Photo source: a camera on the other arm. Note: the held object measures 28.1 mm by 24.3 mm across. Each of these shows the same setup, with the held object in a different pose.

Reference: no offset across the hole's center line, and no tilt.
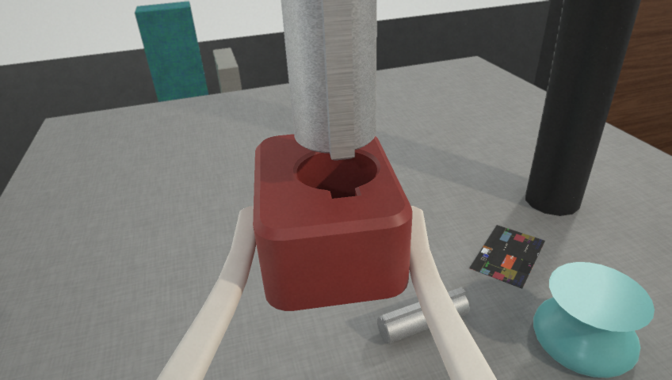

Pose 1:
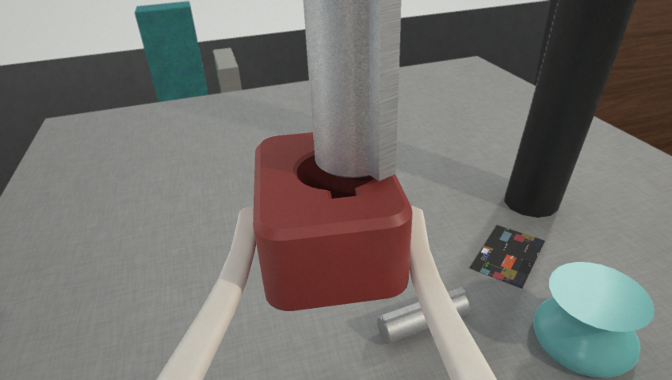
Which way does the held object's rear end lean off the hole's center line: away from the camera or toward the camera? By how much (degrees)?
0°
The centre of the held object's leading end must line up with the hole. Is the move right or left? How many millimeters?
5.4 mm left
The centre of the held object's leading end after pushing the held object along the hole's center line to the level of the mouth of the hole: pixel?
(353, 162)
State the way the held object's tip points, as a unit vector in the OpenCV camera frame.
[0.04, 0.85, 0.53]

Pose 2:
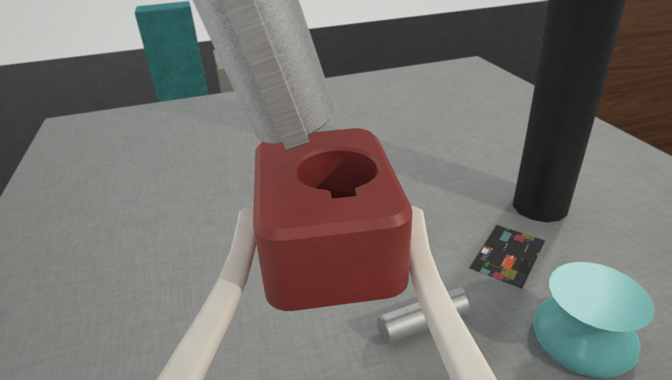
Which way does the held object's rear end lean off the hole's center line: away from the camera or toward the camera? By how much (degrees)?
3° toward
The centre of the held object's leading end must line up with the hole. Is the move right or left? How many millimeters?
11.4 mm right
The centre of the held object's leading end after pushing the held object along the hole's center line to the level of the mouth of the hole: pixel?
(300, 170)
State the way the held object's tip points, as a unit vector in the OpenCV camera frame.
[0.29, 0.77, 0.56]

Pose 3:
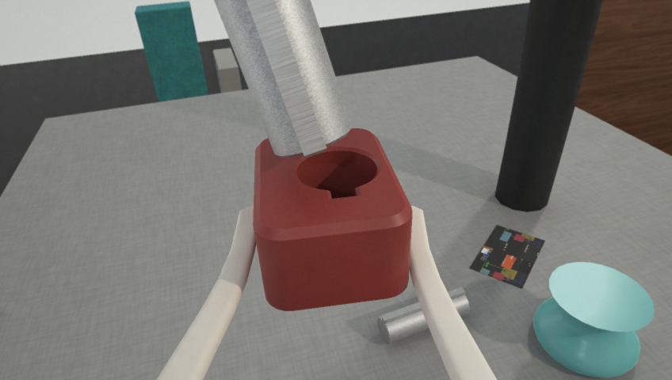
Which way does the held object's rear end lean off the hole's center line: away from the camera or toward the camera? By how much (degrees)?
12° away
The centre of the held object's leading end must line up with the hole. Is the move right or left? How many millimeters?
6.5 mm right
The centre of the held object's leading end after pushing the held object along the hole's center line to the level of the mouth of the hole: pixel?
(315, 169)
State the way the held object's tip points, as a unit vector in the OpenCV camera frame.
[0.32, 0.89, 0.33]

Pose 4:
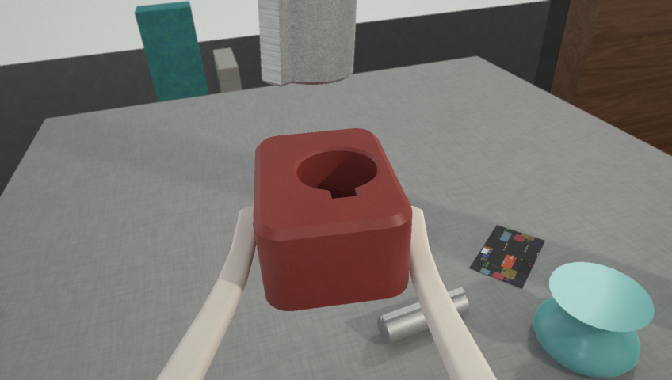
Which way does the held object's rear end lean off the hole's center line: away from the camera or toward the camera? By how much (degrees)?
2° away
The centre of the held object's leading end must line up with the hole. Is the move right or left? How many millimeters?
6.3 mm right
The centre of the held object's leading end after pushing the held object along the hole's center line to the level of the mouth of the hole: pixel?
(316, 165)
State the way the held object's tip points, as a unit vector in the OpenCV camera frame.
[-0.03, 0.86, 0.50]

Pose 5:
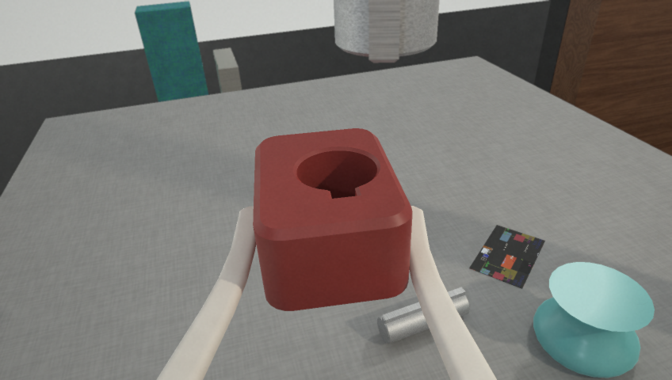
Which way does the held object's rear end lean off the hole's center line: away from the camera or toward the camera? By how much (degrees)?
0°
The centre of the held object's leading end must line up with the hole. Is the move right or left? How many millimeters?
13.8 mm left
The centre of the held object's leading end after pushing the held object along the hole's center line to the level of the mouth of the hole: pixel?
(383, 184)
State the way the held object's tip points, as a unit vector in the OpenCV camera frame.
[0.04, 0.85, 0.53]

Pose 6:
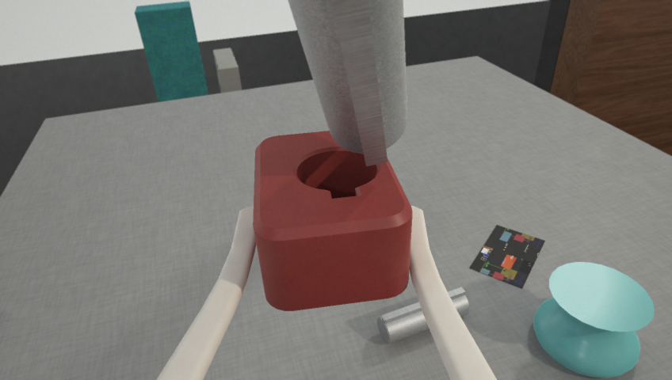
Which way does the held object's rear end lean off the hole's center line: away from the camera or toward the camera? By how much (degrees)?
32° toward
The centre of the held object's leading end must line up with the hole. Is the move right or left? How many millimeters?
9.9 mm left
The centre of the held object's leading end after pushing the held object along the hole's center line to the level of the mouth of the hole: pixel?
(367, 156)
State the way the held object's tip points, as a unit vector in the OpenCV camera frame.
[0.16, 0.43, 0.89]

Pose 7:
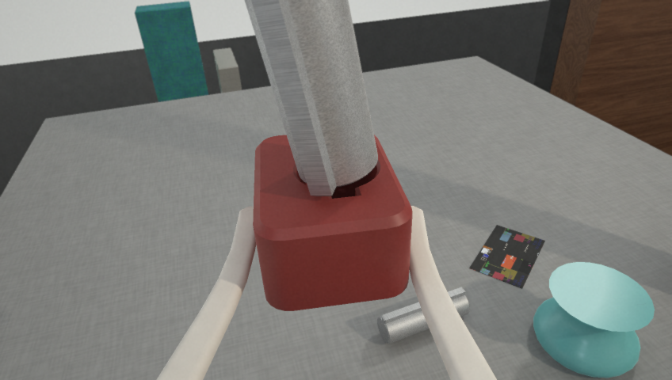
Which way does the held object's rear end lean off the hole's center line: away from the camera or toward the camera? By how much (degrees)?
2° toward
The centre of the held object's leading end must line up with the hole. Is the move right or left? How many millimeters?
0.6 mm left
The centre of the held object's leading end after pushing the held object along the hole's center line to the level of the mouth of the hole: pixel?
(338, 173)
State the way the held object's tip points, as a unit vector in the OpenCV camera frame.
[0.21, 0.81, 0.55]
